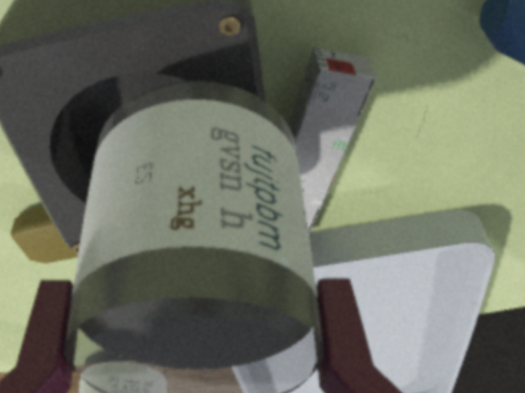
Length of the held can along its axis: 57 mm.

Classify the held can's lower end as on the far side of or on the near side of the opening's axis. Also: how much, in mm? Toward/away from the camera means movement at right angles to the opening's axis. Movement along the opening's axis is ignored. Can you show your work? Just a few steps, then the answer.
Leading end at (196, 155), opening at (146, 156)
Gap along the axis ≈ 4.6 mm
Pushed straight in, it lands at (196, 143)
Its miss has a component of 15.4 px to the near side
Scale that way ≈ 3.0 px/mm
Offset = 15.4 / 3.0 = 5.1 mm
Answer: Near side, 5.1 mm
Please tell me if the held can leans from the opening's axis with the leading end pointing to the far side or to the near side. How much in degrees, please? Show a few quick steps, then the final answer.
Leading end at (196, 155)
50 mm back along its center line: (194, 342)
If it were straight, that would be at (196, 335)
The difference has a component of 7.3 px to the far side
At about 2.67 px/mm, that's 7.3 / 2.67 = 2.7 mm
Its tail end leans asin(2.7 / 50) = 3° that way, so its leading end points to the near side
Answer: Near side, 3°
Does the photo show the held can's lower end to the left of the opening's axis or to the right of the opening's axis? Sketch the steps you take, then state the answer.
Leading end at (196, 155), opening at (146, 156)
Gap along the axis ≈ 4.6 mm
Pushed straight in, it lands at (196, 143)
Its miss has a component of 49.1 px right
Scale that way ≈ 3.97 px/mm
Offset = 49.1 / 3.97 = 12.4 mm
Answer: Right
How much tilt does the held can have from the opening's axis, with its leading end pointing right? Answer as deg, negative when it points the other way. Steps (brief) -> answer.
Leading end at (196, 155)
50 mm back along its center line: (194, 342)
If it were straight, that would be at (196, 335)
The difference has a component of 1.4 px left
At about 5.33 px/mm, that's 1.4 / 5.33 = 0.3 mm
Its tail end leans asin(0.3 / 50) = 0° that way
Answer: 0
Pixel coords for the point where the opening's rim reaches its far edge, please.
(146, 222)
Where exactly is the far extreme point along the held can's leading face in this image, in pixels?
(190, 212)
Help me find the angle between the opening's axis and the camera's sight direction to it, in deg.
41°
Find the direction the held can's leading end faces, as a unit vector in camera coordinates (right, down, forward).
[-0.01, -0.83, 0.56]
